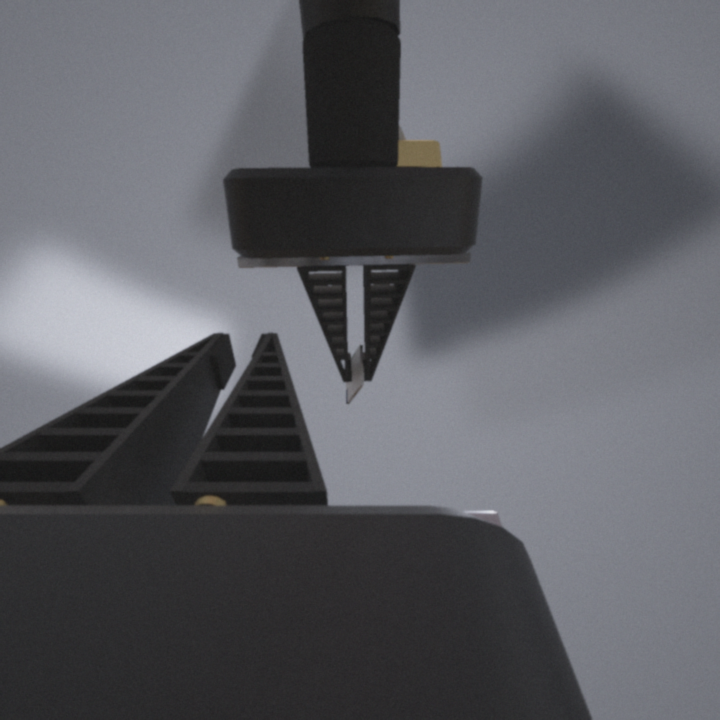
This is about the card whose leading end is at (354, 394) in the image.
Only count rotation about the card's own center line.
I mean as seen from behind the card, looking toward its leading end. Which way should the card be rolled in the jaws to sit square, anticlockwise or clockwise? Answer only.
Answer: clockwise
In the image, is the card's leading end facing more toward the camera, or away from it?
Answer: toward
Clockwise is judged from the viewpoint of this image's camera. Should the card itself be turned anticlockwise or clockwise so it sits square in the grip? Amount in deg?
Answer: 22° anticlockwise
